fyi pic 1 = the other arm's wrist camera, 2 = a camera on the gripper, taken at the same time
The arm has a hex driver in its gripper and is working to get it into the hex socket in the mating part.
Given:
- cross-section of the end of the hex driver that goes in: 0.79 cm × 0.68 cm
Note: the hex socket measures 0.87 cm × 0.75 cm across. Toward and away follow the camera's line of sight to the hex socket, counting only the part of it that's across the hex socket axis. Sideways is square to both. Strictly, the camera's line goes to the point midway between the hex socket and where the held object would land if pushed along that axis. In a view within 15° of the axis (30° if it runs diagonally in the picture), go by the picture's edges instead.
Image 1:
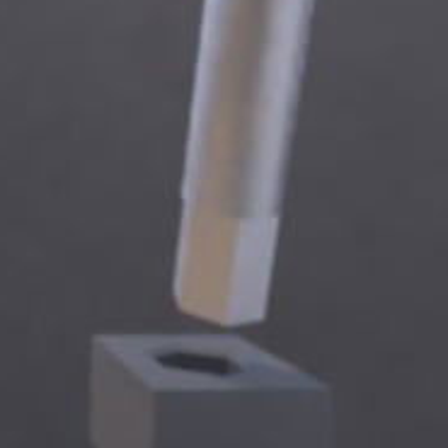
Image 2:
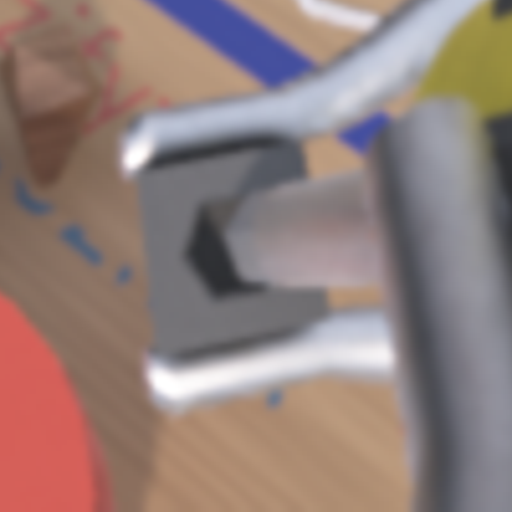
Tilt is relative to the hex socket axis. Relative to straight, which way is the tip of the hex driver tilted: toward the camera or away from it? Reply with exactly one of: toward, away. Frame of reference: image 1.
away
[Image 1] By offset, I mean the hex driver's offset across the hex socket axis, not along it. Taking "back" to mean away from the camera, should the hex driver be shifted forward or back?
back
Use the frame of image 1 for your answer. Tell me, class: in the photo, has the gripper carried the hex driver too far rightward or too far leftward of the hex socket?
It has carried it too far rightward.
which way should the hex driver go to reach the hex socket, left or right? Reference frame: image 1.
left
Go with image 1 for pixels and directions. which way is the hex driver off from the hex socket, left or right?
right
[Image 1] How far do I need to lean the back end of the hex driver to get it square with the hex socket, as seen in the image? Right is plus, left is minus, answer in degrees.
-6°
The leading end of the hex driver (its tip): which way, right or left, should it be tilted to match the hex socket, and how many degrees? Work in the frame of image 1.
Right, 6°
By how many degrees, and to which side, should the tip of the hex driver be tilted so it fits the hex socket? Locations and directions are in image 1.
6° to the right
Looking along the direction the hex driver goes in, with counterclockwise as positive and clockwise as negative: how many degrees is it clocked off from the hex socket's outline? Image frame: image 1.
-15°
